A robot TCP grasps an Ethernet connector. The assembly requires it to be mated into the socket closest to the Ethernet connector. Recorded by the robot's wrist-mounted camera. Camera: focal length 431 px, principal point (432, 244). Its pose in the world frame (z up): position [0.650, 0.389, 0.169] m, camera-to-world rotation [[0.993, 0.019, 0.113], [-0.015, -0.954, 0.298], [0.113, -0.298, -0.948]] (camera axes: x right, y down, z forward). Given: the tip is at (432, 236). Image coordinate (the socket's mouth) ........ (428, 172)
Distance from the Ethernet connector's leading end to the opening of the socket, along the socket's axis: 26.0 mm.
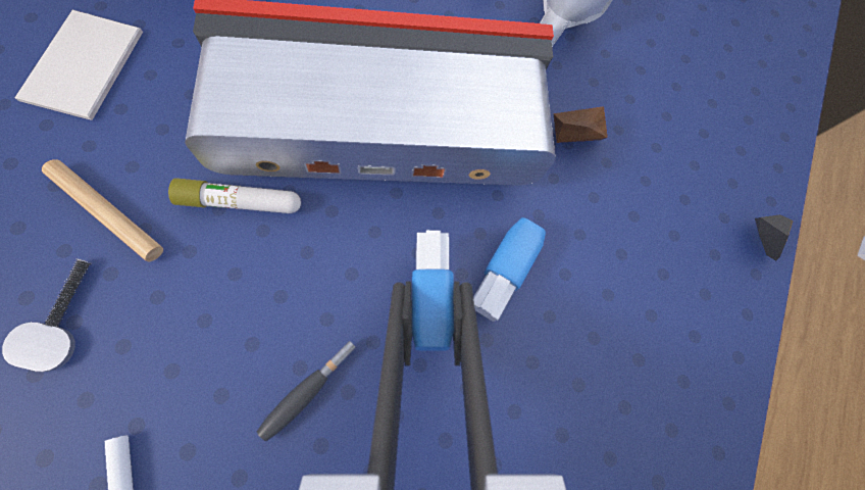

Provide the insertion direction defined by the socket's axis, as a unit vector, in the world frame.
[0.00, 1.00, 0.00]
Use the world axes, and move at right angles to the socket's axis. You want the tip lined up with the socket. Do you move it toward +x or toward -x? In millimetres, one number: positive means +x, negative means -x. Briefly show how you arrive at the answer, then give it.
Move to the right ≈ -1.1 mm, along [0.99, 0.00, 0.11]
Move away from the viewer ≈ -0.9 mm, along [0.11, 0.00, -0.99]
x: -1.1 × 0.99 + -0.9 × 0.11 = -1.2 mm
So: -1.2
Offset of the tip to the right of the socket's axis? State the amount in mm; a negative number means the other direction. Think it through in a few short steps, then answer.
Tip at (432, 236), socket at (428, 172)
Gap along the axis ≈ 26.0 mm
Pushed straight in, it lands at (431, 173)
Its miss has a component of 2.7 px to the right
Scale that way ≈ 2.54 px/mm
Offset = 2.7 / 2.54 = 1.1 mm
So: 1.1
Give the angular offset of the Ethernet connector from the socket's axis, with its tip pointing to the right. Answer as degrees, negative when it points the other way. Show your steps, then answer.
Tip at (432, 236)
30 mm back along its center line: (432, 314)
If it were straight, that would be at (433, 315)
The difference has a component of 1.3 px to the left
At about 2.82 px/mm, that's 1.3 / 2.82 = 0.5 mm
Its rear end leans asin(0.5 / 30) = 1° that way, so its tip points to the right
So: 1
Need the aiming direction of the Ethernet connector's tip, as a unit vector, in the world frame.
[0.02, 1.00, -0.07]
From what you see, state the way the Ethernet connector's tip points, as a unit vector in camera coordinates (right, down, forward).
[0.00, -0.93, 0.37]
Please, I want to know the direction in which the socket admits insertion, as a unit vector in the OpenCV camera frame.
[-0.02, -0.95, 0.30]
